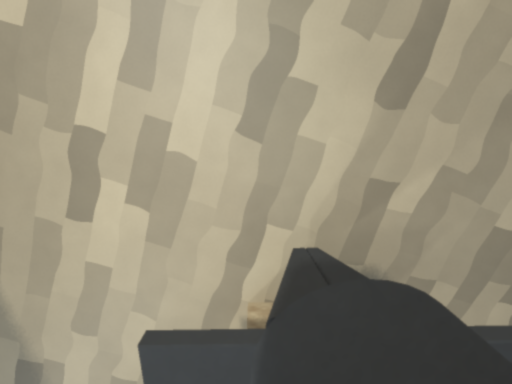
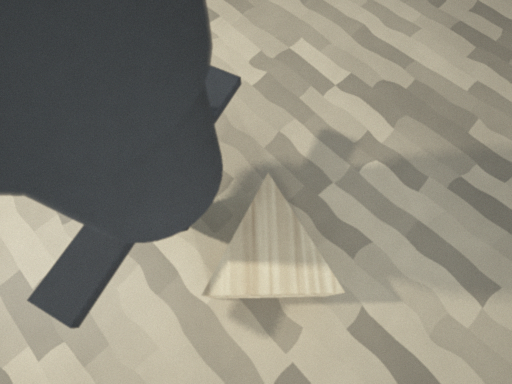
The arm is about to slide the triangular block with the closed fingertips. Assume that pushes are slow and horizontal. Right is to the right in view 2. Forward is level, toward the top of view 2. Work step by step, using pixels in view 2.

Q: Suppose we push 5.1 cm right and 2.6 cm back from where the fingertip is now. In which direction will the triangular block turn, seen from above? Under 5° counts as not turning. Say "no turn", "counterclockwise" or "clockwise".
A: Center of mass: [269, 256]
Path: [185, 216] to [267, 258]
The line of the push goes through the center of mass.
That leaves almost no lever to turn it.
Answer: no turn
